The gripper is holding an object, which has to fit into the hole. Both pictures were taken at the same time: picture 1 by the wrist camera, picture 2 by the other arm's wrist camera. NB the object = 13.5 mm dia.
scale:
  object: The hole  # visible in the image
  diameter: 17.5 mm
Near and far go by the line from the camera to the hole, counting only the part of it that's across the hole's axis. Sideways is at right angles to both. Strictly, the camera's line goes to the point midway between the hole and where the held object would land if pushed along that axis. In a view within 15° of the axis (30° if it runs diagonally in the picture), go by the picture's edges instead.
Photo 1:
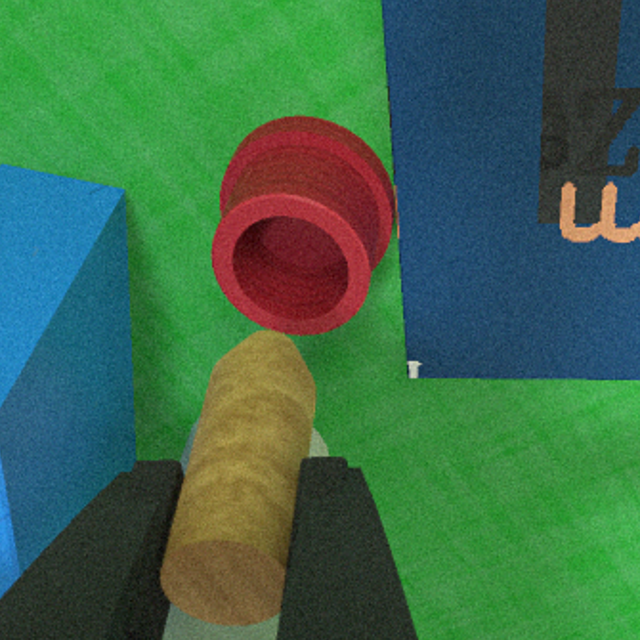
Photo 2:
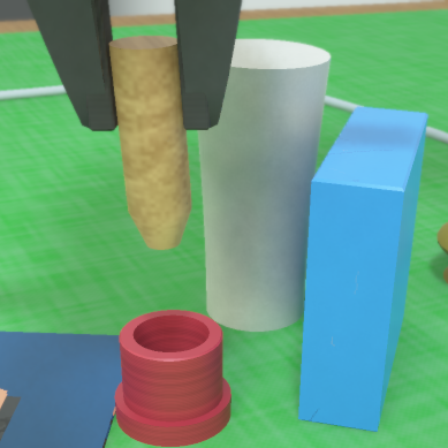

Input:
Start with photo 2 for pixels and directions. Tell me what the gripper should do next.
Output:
Tilt the object's back end 3° right, pivoting on its tip. Then push it straight in.
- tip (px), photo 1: [270, 353]
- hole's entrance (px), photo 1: [290, 270]
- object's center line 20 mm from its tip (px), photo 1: [252, 449]
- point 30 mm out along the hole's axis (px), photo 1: [256, 390]
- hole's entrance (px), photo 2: [171, 333]
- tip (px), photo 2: [163, 242]
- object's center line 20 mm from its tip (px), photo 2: [154, 153]
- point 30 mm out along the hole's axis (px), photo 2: [167, 211]
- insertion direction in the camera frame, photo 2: [-0.04, 0.86, 0.50]
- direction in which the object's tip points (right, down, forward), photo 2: [0.01, 0.86, 0.50]
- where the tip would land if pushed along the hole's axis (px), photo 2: [166, 335]
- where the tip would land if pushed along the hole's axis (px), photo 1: [296, 263]
